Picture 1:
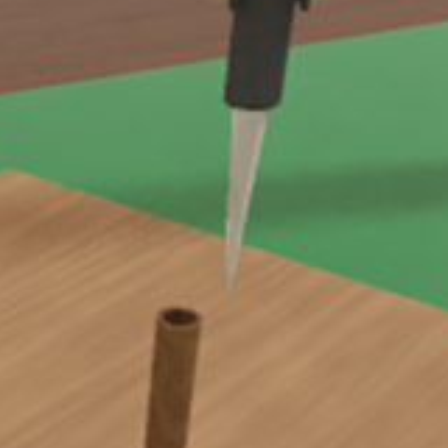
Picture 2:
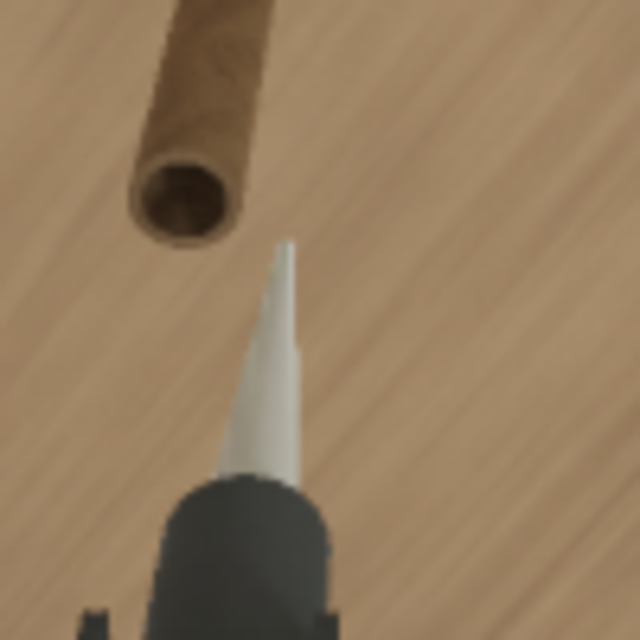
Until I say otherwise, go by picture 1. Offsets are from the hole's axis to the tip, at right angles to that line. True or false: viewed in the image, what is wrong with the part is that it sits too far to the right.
True
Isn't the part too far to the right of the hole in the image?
Yes
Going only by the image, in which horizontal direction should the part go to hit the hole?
Leftward
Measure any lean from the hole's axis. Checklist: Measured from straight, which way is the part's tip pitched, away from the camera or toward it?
The tip is pitched 5° toward the camera.
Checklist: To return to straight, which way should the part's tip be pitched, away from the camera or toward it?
The tip should be pitched 5° away from the camera.
